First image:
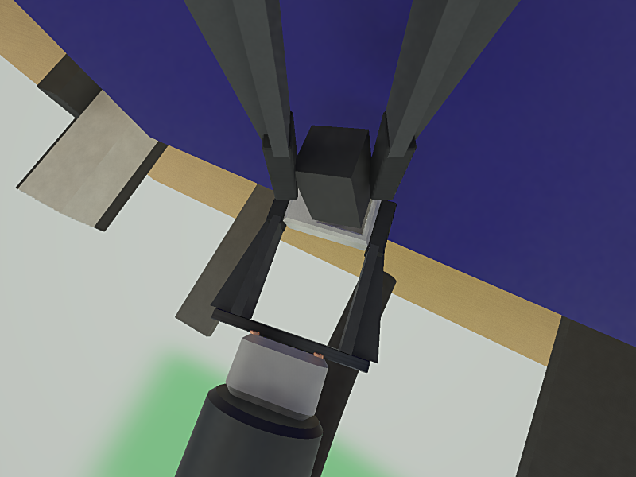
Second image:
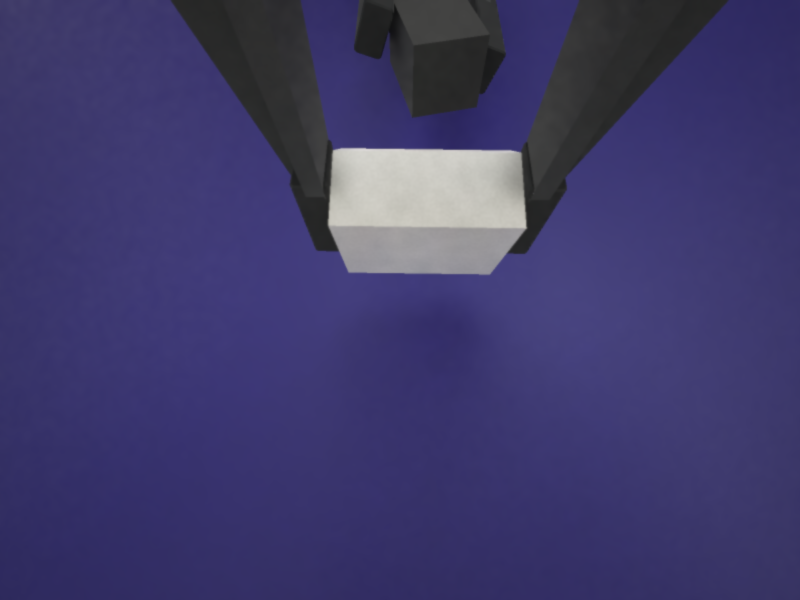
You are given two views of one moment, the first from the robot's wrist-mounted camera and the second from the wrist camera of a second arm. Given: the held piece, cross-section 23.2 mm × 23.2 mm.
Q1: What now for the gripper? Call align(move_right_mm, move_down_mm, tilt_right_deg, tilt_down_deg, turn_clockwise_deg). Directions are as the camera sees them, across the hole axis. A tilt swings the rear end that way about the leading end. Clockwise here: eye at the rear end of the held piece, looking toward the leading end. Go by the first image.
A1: align(2.3, -7.5, 9, 19, 1)
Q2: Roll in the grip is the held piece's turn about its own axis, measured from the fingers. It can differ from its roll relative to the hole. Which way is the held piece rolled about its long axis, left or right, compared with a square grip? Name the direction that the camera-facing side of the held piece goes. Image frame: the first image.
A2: Left
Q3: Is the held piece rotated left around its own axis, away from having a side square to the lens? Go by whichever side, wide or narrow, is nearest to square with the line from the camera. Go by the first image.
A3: Yes
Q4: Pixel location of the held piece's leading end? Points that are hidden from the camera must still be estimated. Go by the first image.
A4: (343, 202)
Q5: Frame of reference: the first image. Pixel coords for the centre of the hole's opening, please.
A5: (346, 205)
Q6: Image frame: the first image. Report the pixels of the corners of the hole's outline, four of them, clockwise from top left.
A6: (331, 178), (375, 190), (362, 234), (317, 220)
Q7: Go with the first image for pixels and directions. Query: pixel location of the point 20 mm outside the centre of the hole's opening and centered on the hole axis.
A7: (347, 194)
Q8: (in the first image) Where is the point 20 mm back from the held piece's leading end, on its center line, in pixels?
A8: (336, 174)
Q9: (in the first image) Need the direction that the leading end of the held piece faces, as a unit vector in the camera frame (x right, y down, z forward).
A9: [0.22, 0.47, 0.85]
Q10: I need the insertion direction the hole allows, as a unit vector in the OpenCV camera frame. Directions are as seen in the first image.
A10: [0.07, 0.17, 0.98]
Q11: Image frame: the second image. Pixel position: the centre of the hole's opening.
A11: (446, 181)
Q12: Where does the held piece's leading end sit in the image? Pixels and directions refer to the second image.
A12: (448, 79)
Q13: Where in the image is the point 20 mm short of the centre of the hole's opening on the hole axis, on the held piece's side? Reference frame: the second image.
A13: (445, 127)
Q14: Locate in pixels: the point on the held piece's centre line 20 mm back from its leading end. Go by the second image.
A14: (431, 45)
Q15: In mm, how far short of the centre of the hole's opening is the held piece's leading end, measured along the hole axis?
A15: 31.4 mm
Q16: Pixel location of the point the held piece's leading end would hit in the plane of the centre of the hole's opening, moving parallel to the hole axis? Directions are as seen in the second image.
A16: (449, 167)
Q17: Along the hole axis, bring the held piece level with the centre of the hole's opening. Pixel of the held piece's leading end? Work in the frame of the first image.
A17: (342, 218)
